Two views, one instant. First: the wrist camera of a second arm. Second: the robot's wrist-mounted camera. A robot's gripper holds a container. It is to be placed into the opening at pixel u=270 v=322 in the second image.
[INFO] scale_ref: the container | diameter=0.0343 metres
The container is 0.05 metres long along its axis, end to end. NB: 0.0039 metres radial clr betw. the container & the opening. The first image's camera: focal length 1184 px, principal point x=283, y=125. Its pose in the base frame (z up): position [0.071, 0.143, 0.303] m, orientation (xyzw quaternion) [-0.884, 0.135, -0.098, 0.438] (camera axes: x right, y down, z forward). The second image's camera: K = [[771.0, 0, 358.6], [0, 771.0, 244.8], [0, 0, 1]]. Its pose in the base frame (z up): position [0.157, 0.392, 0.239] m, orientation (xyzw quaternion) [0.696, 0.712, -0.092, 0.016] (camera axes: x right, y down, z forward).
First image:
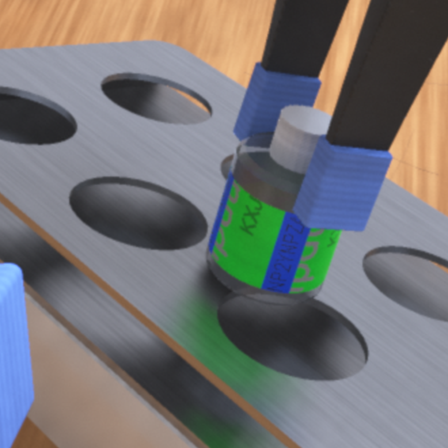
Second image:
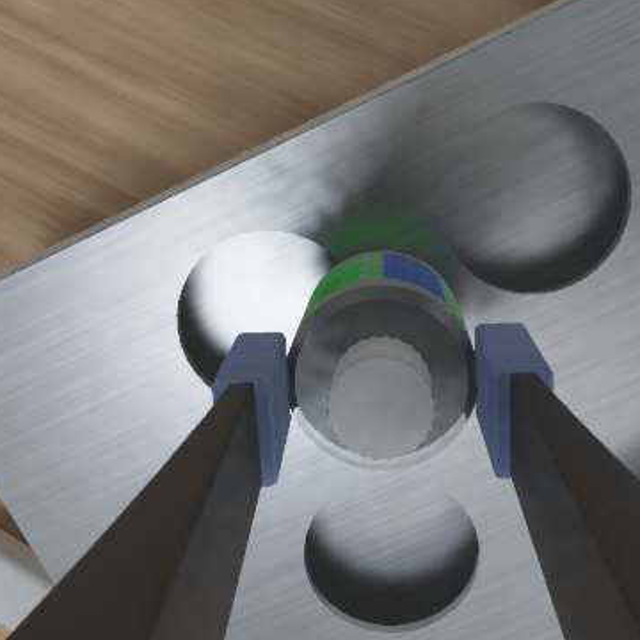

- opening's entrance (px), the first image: x=293, y=331
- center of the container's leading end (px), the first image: x=262, y=273
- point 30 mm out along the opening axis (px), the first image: x=327, y=235
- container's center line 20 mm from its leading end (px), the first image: x=281, y=213
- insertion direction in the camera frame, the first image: [-0.29, 0.88, 0.37]
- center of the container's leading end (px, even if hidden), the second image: x=382, y=324
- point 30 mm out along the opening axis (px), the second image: x=251, y=371
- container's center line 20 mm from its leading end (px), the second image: x=381, y=352
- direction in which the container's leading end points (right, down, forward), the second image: [0.03, -0.17, 0.98]
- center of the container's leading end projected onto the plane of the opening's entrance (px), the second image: x=382, y=322
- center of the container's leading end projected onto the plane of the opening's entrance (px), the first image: x=260, y=278

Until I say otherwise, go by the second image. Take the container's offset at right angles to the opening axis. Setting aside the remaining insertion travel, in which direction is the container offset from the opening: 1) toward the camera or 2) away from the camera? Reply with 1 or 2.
1

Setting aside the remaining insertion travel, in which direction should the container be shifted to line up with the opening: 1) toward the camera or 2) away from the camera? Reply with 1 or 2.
2

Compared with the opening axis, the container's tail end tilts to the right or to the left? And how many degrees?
1.9 degrees left

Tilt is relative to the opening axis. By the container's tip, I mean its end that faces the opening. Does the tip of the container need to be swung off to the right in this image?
No.

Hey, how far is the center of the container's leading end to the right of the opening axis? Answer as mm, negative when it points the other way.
25

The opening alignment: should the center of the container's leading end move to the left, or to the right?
left
